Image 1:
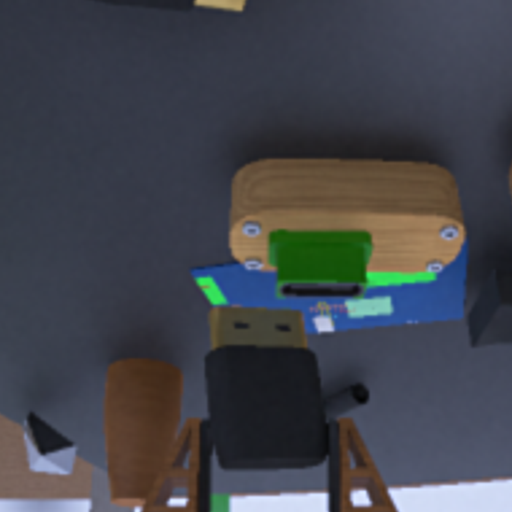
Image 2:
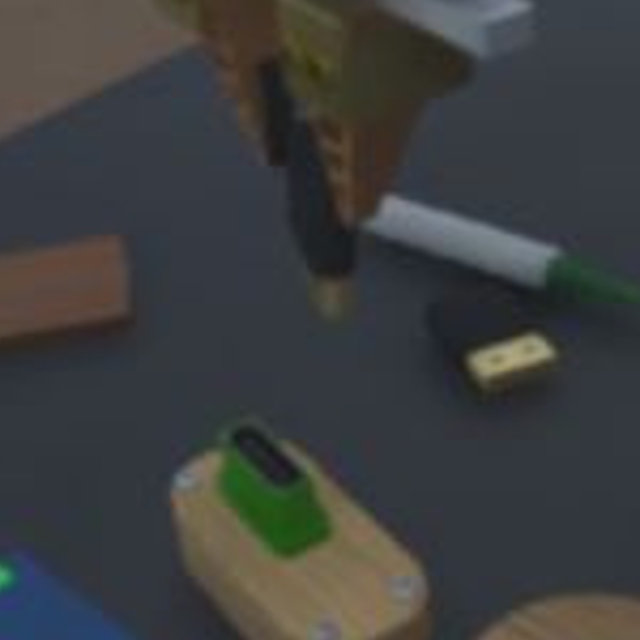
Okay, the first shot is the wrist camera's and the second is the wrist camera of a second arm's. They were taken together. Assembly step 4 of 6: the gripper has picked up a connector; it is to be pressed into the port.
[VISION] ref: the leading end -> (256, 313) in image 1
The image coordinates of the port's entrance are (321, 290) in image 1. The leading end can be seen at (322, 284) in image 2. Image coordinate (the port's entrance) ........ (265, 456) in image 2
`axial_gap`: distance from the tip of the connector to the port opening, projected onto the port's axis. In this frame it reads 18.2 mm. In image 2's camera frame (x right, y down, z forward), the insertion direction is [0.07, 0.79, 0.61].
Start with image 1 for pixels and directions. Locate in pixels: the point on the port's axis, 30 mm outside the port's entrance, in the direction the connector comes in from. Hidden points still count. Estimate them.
(325, 410)
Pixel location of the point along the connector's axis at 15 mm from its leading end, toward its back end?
(264, 385)
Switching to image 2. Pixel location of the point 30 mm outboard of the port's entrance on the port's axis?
(244, 317)
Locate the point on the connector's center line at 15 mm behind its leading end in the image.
(321, 218)
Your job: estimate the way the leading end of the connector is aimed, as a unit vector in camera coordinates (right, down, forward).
[0.00, 0.74, 0.67]
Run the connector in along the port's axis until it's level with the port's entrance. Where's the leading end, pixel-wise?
(331, 364)
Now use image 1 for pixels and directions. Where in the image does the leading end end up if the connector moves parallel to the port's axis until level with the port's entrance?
(257, 234)
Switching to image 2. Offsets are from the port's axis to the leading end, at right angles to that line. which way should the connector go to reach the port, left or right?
left
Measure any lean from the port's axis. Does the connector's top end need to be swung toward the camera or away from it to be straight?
The top end needs to be swung away from the camera.
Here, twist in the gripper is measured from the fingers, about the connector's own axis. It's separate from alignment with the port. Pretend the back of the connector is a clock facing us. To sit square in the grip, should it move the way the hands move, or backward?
It should move backward, 18°.
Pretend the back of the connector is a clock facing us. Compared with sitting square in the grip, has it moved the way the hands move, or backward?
It has moved the way the hands move, 18°.
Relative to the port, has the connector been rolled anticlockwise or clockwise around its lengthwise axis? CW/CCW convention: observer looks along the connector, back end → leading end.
Clockwise
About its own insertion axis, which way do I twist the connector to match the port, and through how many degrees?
Counterclockwise, through 18 degrees.
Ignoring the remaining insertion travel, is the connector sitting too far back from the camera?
Yes.
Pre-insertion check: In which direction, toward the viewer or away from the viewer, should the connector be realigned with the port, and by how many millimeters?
Toward the viewer, 24 mm
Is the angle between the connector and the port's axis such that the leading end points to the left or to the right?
Left
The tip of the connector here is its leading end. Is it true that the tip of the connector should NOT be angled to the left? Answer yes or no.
yes
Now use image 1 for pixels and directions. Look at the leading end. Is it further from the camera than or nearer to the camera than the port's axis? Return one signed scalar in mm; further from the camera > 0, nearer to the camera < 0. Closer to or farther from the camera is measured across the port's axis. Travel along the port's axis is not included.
-24
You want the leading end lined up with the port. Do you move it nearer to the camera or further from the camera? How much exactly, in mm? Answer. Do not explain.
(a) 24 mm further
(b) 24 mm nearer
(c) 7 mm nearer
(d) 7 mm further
a
